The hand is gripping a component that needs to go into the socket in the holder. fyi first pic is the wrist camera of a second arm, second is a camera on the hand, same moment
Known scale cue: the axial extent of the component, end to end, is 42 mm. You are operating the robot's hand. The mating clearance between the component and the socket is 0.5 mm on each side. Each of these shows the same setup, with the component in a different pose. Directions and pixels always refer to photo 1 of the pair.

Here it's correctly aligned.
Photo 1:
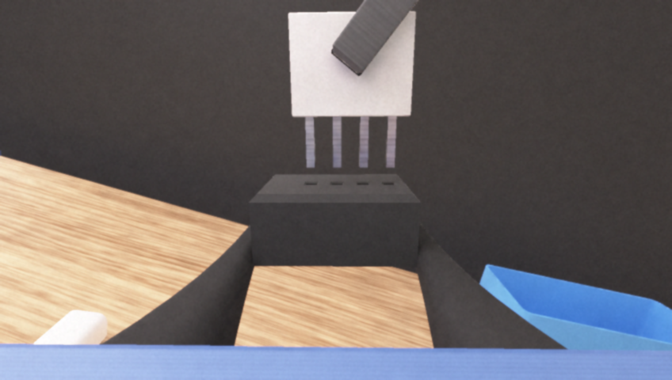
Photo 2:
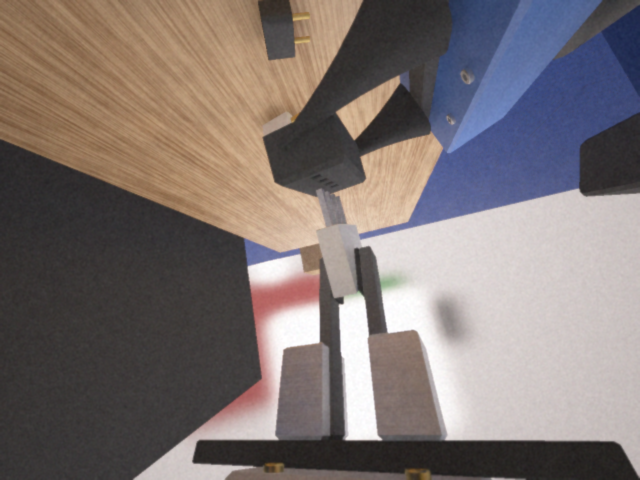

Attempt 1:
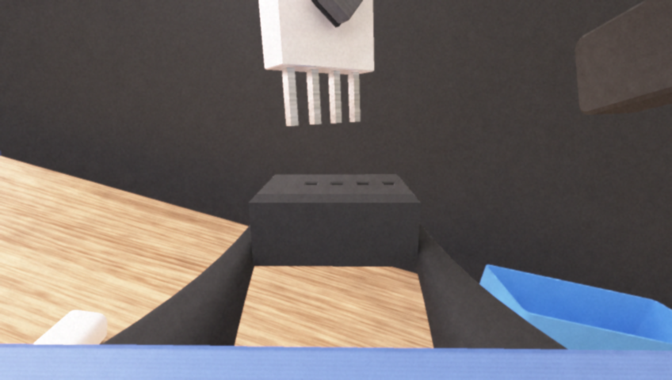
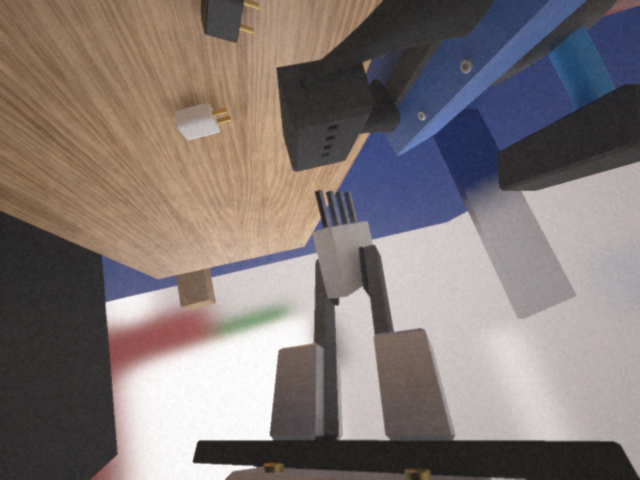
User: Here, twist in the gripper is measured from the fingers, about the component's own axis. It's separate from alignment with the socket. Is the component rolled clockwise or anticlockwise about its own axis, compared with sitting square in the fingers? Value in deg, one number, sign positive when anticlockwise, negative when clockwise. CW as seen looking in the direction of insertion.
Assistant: 15

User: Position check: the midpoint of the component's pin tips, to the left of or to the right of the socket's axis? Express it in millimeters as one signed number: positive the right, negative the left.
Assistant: -7.3

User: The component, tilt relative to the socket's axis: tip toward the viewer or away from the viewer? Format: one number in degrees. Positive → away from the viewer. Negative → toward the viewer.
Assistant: -2

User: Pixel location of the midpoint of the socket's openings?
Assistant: [350, 183]

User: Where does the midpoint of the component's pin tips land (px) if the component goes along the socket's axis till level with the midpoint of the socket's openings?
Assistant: [326, 182]

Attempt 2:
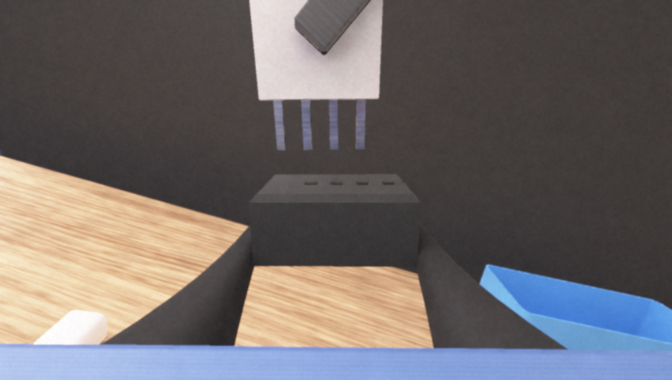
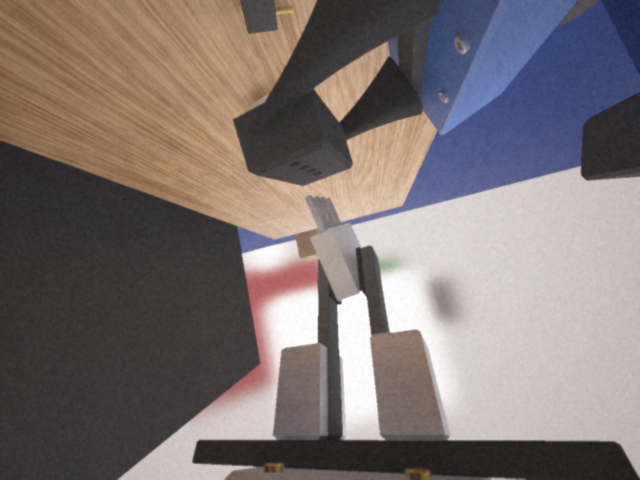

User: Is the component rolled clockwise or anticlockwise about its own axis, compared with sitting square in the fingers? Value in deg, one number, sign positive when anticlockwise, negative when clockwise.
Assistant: 1

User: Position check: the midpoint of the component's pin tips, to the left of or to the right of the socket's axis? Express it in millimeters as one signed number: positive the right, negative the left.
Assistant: -9.0

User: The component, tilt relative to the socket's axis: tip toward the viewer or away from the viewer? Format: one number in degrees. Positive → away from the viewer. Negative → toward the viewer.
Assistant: 8

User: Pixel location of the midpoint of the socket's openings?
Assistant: [350, 183]

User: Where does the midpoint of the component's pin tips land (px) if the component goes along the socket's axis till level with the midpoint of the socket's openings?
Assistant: [321, 182]

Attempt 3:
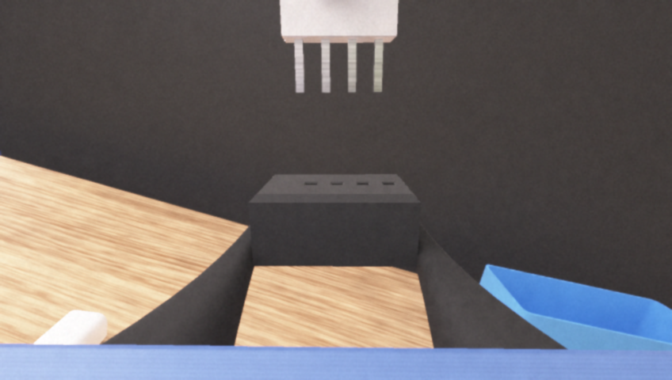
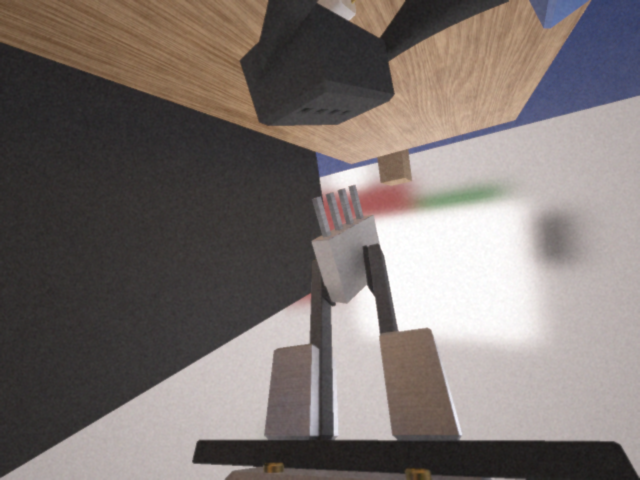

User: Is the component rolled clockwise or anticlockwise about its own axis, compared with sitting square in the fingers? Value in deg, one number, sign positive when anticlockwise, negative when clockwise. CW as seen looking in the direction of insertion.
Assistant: 25

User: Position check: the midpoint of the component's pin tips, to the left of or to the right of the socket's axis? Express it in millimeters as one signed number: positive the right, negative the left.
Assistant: -3.6

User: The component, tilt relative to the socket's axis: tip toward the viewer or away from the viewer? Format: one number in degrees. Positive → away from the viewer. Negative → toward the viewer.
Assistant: 0

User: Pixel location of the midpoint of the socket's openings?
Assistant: [350, 183]

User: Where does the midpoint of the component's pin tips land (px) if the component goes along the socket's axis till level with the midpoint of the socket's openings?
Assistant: [339, 177]

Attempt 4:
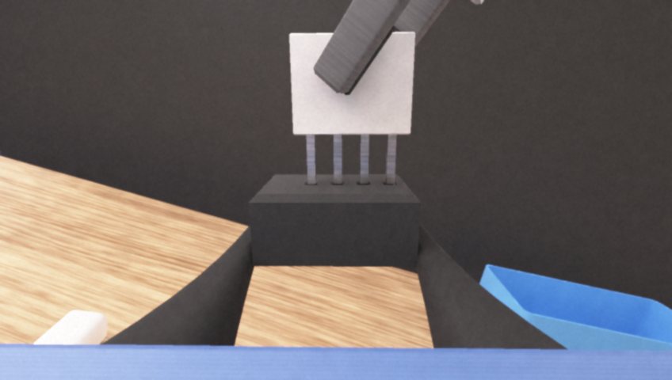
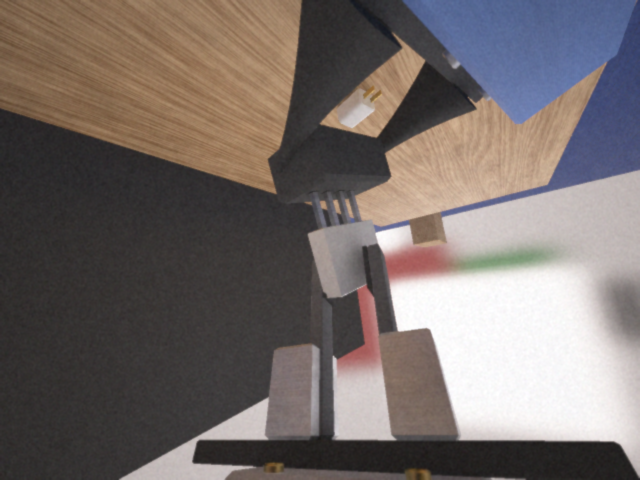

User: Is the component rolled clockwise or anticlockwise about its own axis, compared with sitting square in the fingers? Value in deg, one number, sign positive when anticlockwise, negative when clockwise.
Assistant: 26

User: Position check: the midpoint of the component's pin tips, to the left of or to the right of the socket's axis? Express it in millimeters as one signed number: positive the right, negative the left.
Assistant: 0.2

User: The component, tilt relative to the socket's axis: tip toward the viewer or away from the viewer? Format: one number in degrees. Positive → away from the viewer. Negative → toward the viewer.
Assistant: 0

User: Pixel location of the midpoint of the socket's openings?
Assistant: [350, 183]

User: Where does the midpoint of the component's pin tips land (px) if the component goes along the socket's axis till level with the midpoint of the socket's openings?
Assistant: [350, 183]

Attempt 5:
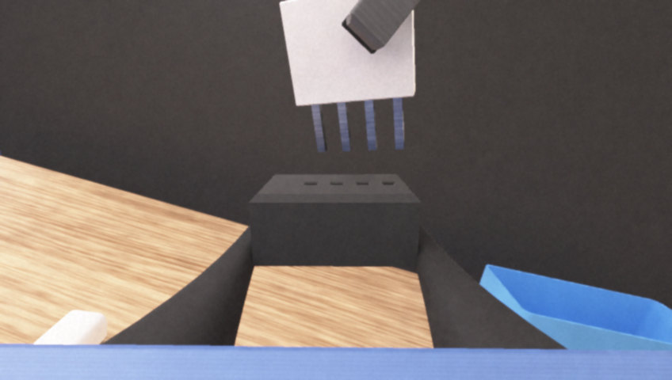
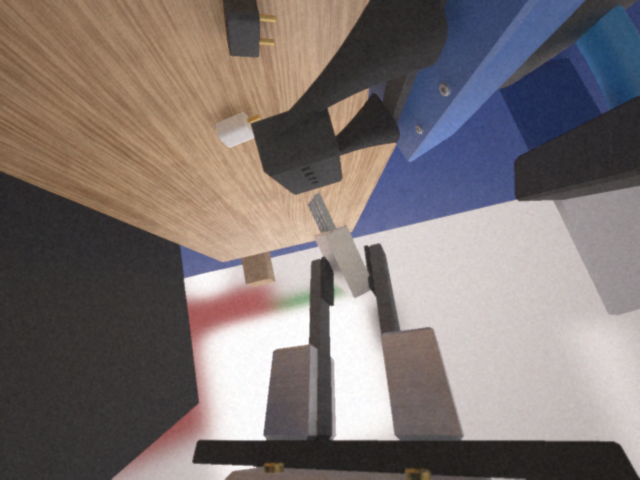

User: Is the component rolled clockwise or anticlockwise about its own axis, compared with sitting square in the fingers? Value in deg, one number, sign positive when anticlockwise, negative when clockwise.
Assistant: -28

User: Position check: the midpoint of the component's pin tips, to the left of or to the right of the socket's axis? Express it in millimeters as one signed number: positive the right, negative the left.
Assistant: 2.9

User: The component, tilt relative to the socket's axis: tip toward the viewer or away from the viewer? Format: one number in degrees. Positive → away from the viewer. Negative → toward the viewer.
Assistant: 9

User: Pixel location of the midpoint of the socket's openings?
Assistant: [350, 183]

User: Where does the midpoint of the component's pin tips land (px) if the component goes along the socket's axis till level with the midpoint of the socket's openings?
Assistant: [359, 182]
